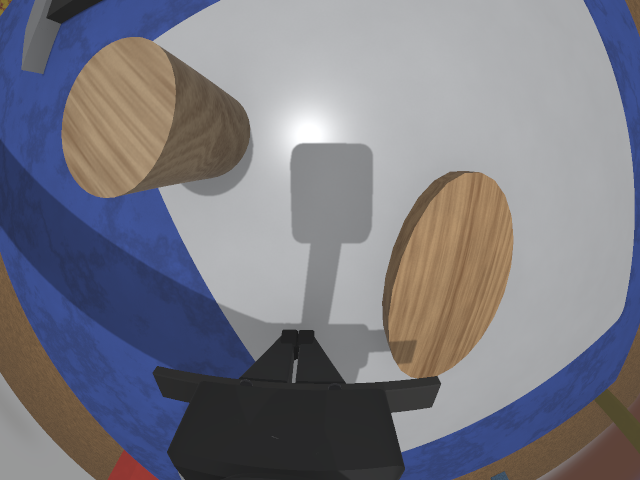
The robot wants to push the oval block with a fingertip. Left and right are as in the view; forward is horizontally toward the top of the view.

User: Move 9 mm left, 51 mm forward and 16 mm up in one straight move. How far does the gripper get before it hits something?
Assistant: All the way

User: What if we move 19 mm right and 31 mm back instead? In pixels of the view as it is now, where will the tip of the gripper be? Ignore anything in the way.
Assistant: [331, 376]
